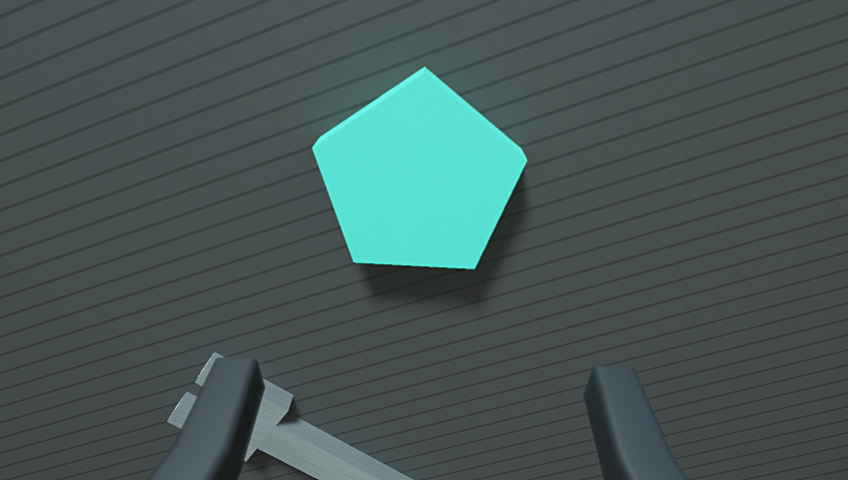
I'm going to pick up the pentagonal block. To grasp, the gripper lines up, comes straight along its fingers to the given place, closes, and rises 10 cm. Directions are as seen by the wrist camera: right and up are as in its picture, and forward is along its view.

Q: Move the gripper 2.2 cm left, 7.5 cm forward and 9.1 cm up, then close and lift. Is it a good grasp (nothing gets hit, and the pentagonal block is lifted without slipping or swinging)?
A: No

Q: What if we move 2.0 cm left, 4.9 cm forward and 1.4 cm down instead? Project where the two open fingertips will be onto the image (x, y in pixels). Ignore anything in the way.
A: (243, 380) and (475, 385)

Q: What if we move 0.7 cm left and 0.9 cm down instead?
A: (230, 416) and (556, 424)

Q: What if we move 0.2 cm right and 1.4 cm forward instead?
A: (284, 361) and (577, 368)

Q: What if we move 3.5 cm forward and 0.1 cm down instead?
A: (298, 349) and (550, 355)

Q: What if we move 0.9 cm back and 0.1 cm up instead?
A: (249, 378) and (600, 387)

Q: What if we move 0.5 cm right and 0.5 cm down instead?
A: (286, 397) and (612, 405)
